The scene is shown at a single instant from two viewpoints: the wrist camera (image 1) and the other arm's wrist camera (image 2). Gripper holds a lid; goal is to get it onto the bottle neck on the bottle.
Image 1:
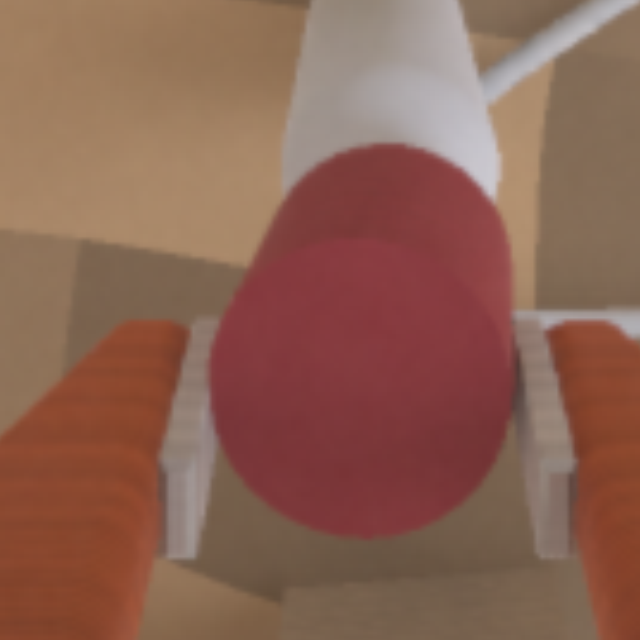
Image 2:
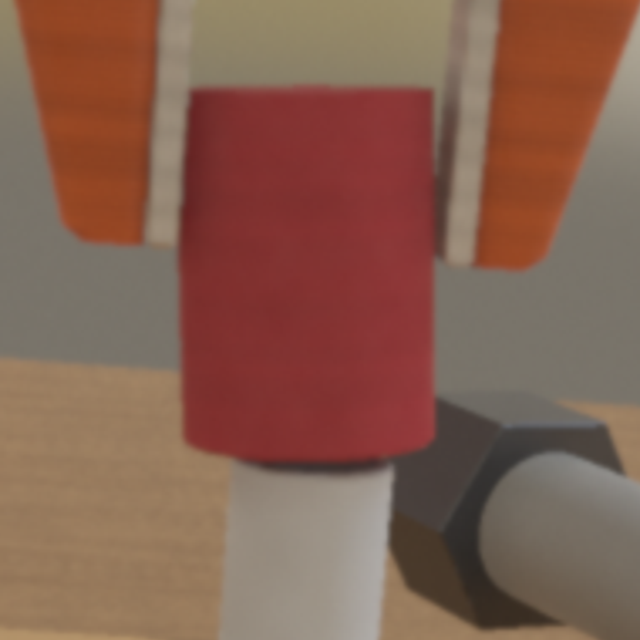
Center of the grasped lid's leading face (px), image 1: (388, 263)
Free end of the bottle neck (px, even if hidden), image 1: (393, 260)
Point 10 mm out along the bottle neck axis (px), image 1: (395, 311)
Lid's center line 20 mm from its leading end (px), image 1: (365, 361)
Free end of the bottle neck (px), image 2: (312, 458)
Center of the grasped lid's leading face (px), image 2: (308, 440)
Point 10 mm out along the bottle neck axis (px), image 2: (323, 319)
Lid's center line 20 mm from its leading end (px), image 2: (305, 156)
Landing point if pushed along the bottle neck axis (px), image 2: (307, 457)
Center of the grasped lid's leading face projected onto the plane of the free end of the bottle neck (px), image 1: (388, 257)
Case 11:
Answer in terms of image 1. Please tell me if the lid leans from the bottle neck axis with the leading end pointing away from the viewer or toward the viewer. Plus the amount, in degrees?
Away, 3°
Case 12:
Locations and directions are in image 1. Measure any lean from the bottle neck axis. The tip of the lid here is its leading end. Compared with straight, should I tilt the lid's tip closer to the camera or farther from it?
Closer to the camera.
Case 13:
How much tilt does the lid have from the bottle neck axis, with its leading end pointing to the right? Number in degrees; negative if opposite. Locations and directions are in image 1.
5
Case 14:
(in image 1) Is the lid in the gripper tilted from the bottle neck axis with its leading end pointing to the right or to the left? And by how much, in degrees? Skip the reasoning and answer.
Right, 5°
